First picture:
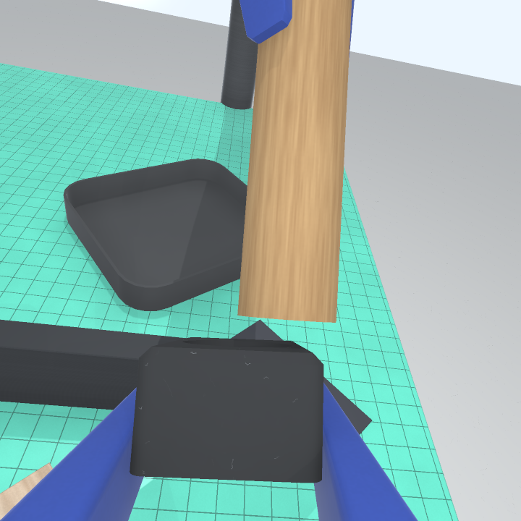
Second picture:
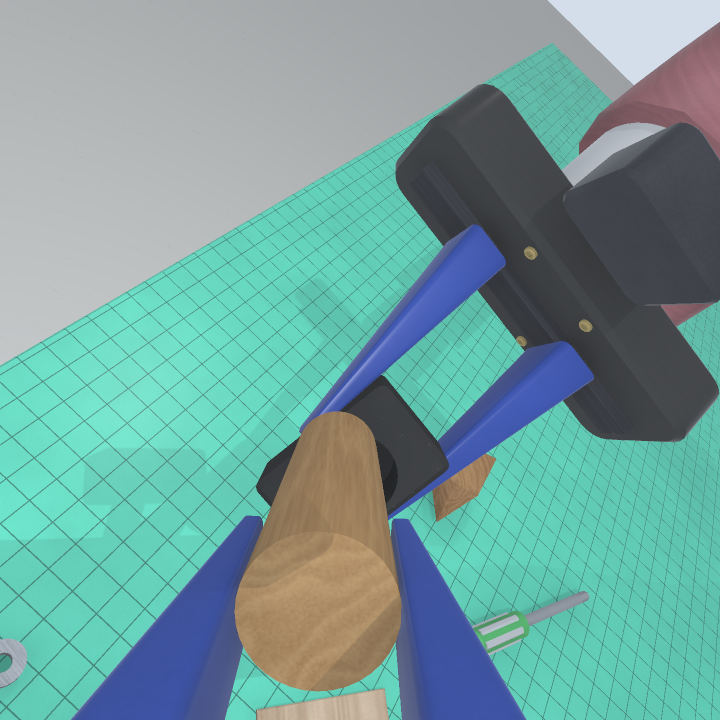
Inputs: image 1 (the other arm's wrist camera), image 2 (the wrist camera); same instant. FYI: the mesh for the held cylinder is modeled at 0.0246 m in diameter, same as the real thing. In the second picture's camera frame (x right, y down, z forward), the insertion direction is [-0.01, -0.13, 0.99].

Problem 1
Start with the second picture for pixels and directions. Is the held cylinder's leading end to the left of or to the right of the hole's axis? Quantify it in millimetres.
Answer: 6 mm left

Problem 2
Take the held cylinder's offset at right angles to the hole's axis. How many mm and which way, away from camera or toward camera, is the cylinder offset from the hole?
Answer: 10 mm toward the camera.

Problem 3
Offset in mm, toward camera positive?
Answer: 10 mm

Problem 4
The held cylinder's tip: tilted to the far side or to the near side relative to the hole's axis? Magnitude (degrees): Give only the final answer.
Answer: 2.5 degrees to the far side

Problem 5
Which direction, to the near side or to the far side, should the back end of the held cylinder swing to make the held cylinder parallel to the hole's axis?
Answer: far side
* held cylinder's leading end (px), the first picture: [286, 318]
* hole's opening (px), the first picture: [237, 343]
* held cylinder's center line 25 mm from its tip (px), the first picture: [292, 221]
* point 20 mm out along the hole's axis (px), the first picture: [241, 265]
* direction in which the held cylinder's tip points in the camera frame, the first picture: [-0.07, 0.99, -0.12]
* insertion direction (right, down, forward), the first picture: [-0.04, 0.99, -0.15]
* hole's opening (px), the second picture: [355, 476]
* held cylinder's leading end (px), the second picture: [337, 450]
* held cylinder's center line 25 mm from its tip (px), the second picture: [334, 473]
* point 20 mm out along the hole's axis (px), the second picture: [355, 499]
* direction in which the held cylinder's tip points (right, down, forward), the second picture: [-0.01, -0.09, 1.00]
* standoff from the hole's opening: 7 mm
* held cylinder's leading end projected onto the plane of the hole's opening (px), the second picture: [337, 444]
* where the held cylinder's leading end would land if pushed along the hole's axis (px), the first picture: [285, 345]
